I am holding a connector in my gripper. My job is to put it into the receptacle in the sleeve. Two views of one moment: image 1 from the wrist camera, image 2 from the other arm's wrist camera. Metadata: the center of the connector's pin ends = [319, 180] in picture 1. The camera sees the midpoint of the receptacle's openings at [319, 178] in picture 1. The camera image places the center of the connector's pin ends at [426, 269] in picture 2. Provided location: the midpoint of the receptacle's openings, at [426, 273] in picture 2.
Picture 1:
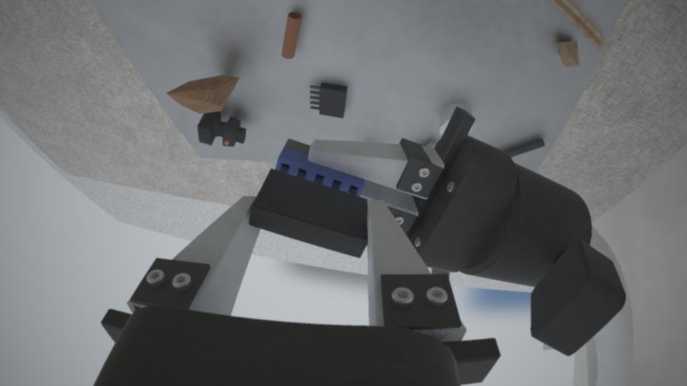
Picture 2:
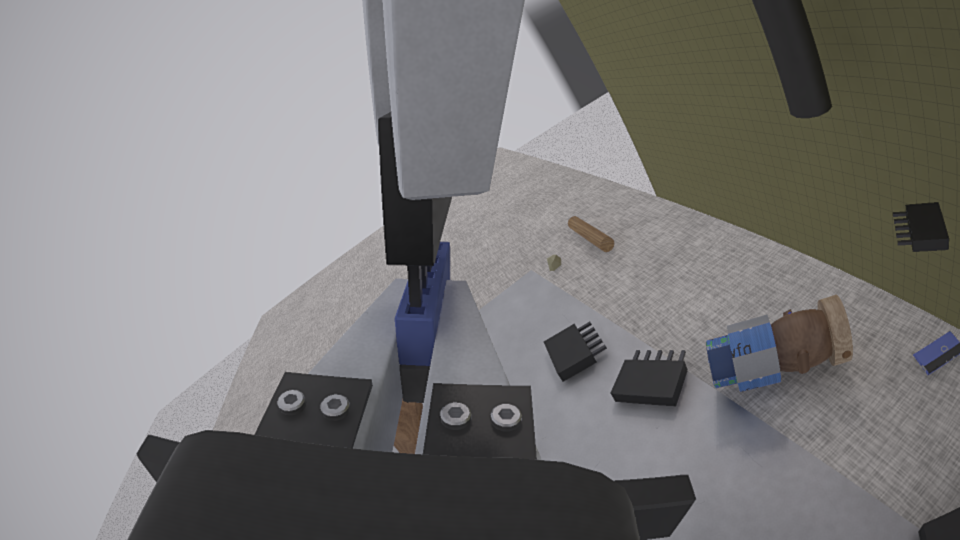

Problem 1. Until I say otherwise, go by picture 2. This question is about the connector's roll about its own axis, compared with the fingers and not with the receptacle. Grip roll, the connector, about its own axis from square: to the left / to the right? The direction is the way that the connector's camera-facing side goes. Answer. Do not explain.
left
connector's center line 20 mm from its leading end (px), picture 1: [313, 204]
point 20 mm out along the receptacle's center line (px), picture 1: [314, 203]
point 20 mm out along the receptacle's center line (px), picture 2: [423, 192]
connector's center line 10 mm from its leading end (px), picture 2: [424, 230]
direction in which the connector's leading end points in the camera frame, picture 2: [-0.02, 0.89, 0.45]
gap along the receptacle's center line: 1.1 mm
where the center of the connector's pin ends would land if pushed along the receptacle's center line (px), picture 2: [426, 273]
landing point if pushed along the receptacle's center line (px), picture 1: [319, 178]
